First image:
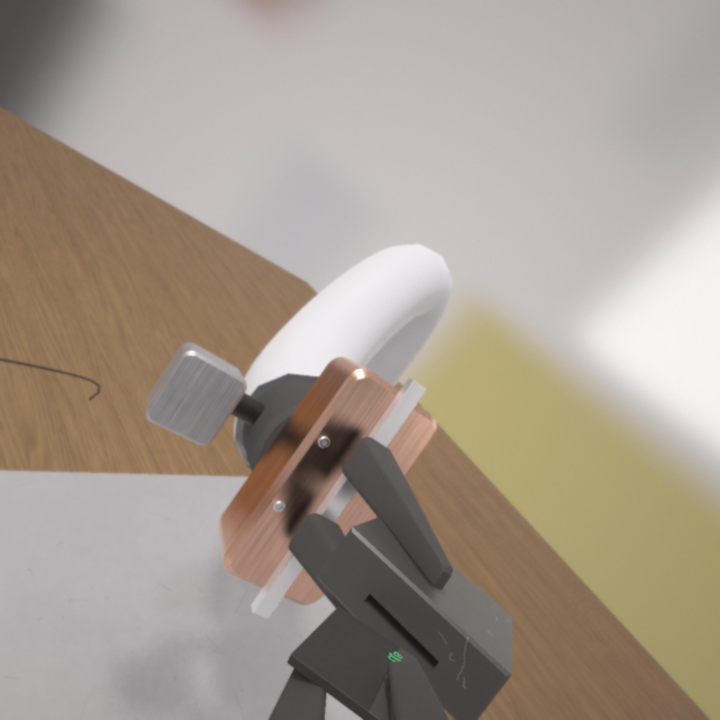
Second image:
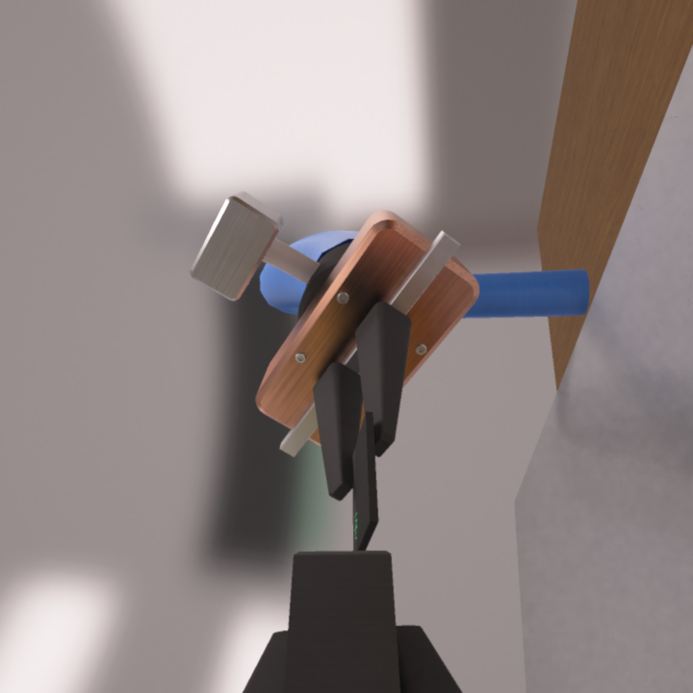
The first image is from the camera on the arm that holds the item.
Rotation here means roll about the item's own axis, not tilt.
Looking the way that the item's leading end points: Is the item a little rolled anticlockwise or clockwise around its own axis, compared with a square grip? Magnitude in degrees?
Clockwise, 27°
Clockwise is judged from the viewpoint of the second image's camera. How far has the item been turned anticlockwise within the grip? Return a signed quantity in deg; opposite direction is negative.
27
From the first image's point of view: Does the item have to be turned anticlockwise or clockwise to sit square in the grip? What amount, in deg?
Anticlockwise, 27°
